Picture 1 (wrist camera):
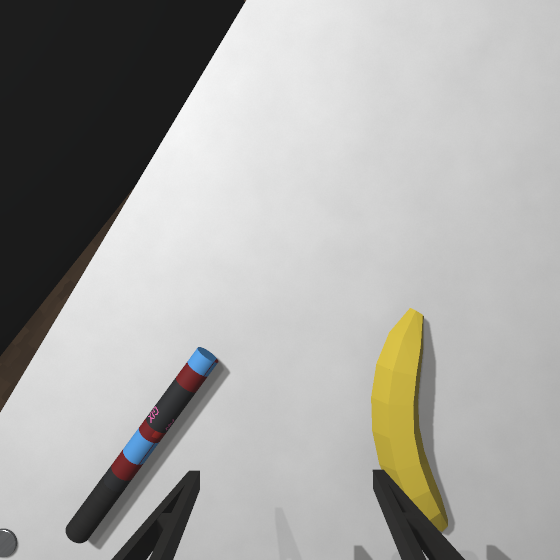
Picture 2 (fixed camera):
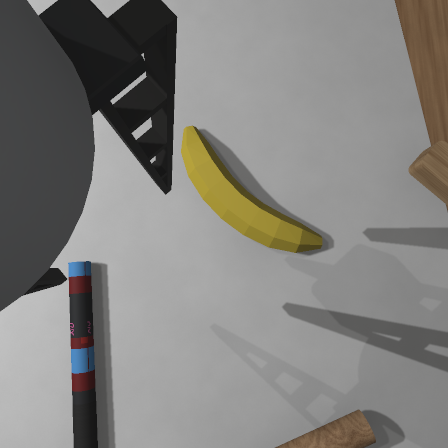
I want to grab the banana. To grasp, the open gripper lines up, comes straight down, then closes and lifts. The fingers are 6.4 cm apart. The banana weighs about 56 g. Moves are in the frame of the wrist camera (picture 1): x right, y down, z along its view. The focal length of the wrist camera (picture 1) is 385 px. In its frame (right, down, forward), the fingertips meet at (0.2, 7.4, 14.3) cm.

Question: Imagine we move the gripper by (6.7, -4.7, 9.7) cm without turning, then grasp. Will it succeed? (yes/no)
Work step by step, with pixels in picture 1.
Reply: Open fingertips: (339, 323) and (442, 322)
Their height above the table: 0.9 cm
Way in: clear.
The fingers overlap it by 0.7 cm from their tips.
They meet a corner or a slope.
That's too steep for friction to hold.
Answer: no

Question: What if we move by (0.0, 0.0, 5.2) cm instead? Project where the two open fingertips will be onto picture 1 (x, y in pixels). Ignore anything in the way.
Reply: (221, 426) and (347, 425)

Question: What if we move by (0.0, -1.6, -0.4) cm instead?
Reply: (197, 439) and (374, 438)
